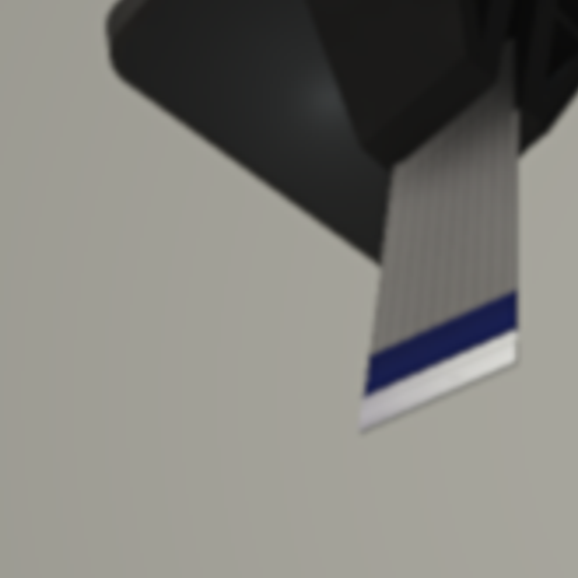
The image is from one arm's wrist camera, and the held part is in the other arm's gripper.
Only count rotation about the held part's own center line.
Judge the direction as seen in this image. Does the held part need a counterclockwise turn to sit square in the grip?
Yes
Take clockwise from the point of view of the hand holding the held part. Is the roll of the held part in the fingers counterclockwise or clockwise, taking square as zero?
Counterclockwise
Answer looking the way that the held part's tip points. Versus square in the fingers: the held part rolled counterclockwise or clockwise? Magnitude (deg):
Counterclockwise, 16°
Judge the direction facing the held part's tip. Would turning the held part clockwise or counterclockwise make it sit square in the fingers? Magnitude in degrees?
Counterclockwise, 16°
